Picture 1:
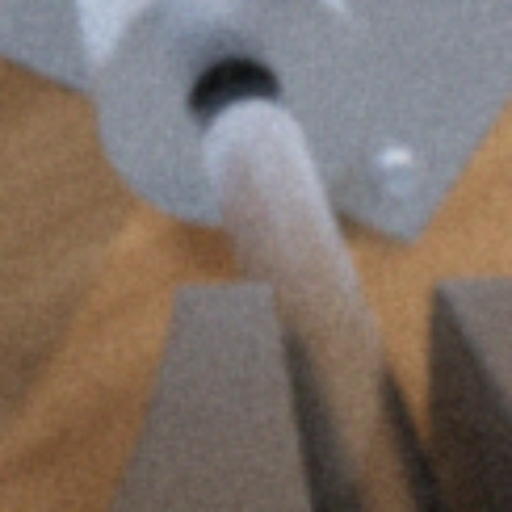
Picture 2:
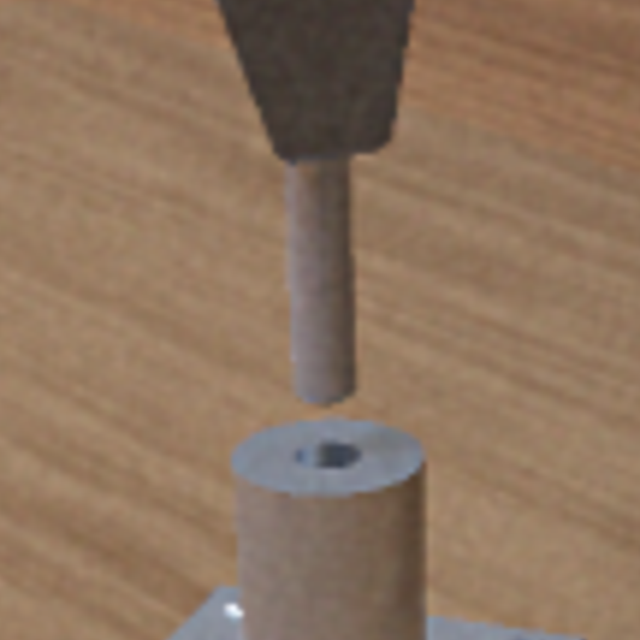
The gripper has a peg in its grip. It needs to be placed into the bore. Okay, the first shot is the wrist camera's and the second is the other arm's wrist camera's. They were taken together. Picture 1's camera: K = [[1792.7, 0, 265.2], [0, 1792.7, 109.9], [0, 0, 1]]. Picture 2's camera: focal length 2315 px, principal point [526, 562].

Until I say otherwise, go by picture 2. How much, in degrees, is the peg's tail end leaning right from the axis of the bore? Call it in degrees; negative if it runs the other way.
0
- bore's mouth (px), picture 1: [235, 102]
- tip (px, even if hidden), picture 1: [251, 141]
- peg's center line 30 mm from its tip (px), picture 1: [351, 435]
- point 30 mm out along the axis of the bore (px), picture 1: [325, 365]
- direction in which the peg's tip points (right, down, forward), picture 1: [-0.15, -0.41, 0.90]
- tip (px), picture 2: [325, 394]
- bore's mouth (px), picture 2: [328, 455]
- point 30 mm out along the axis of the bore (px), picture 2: [317, 123]
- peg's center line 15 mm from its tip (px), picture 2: [319, 230]
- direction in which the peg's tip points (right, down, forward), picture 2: [-0.01, 0.90, 0.44]
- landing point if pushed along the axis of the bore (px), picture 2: [327, 455]
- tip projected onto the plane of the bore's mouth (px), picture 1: [237, 101]
